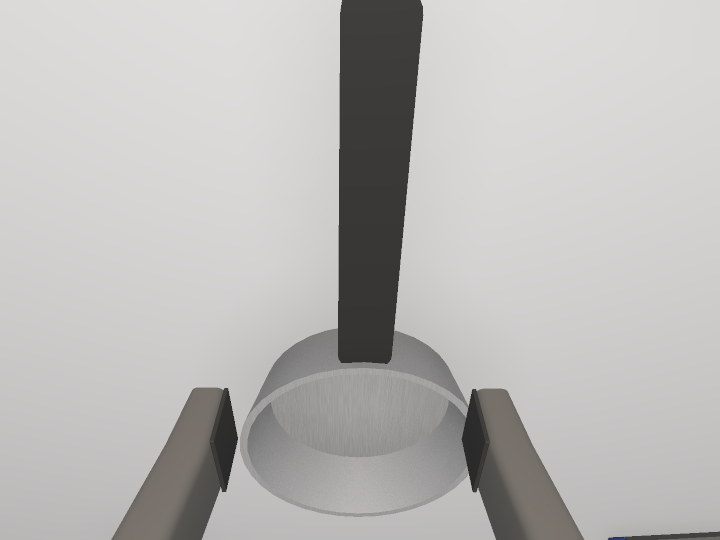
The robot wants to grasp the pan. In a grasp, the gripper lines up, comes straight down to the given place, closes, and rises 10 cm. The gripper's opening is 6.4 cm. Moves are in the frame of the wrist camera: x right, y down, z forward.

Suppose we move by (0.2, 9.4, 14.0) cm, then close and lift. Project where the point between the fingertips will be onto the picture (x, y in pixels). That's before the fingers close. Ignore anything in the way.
(359, 510)

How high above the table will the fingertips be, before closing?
2.5 cm

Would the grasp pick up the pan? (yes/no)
no

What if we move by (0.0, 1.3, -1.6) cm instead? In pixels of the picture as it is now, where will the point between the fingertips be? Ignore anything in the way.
(349, 488)

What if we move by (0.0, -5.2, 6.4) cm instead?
(353, 238)

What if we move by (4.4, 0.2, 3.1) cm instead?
(482, 392)

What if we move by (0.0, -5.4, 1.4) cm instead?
(351, 223)
